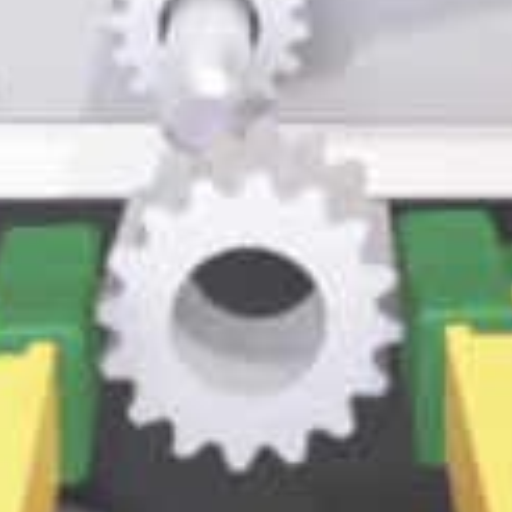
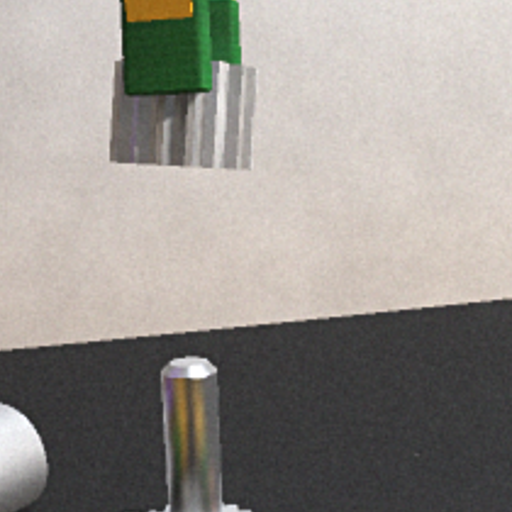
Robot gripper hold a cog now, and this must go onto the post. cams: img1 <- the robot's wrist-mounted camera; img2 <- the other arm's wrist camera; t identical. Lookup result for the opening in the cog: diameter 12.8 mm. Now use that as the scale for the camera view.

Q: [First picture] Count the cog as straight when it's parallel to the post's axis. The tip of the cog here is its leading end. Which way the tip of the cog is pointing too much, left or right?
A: It points too much to the right.
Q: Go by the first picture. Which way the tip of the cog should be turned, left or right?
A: It should be turned to the left.
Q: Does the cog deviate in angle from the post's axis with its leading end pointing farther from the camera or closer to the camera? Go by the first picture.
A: farther
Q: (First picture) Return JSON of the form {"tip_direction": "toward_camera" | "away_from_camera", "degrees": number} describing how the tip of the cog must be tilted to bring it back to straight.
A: {"tip_direction": "toward_camera", "degrees": 5}
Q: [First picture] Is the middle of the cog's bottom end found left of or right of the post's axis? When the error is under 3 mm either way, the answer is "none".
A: right
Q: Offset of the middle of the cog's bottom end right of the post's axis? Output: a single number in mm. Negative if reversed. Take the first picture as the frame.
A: +5.1
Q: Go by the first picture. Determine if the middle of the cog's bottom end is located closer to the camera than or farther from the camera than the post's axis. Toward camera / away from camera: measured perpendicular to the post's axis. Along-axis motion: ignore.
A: closer
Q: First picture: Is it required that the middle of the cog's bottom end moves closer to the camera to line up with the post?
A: no
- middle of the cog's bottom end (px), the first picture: [257, 250]
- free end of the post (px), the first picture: [205, 122]
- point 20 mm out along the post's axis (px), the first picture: [202, 195]
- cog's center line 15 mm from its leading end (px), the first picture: [249, 311]
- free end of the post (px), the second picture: [188, 362]
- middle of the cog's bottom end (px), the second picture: [180, 165]
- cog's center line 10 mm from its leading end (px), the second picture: [184, 108]
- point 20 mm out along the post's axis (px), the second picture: [183, 254]
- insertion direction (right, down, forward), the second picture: [0.05, 0.98, 0.18]
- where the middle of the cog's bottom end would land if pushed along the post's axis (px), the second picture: [190, 369]
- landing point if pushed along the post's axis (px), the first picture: [252, 107]
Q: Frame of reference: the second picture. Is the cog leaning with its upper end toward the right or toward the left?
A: Its upper end is leaning toward the right.
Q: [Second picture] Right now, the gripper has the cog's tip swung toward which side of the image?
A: Left
